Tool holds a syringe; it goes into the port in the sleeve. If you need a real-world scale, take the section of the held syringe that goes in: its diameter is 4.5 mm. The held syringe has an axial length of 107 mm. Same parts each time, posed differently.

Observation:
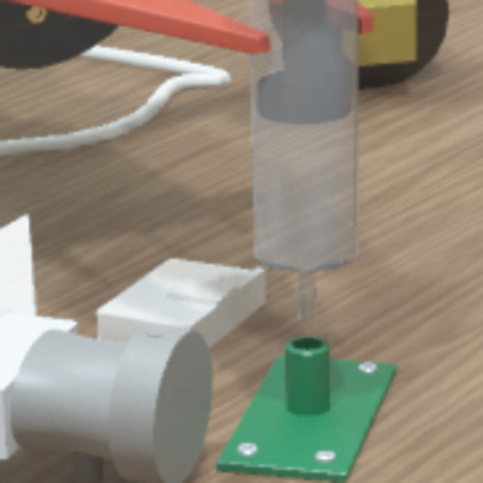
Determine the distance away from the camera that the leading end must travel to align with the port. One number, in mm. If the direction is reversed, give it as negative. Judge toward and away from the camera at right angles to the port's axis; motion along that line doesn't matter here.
0.0
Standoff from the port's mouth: 5.8 mm

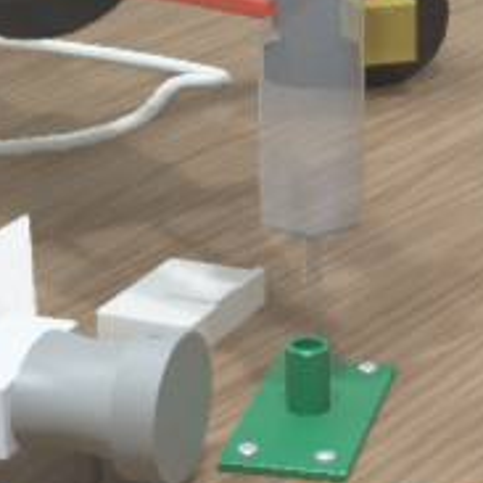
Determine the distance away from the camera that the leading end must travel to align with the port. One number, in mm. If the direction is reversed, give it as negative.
-5.3
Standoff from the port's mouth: 11.8 mm
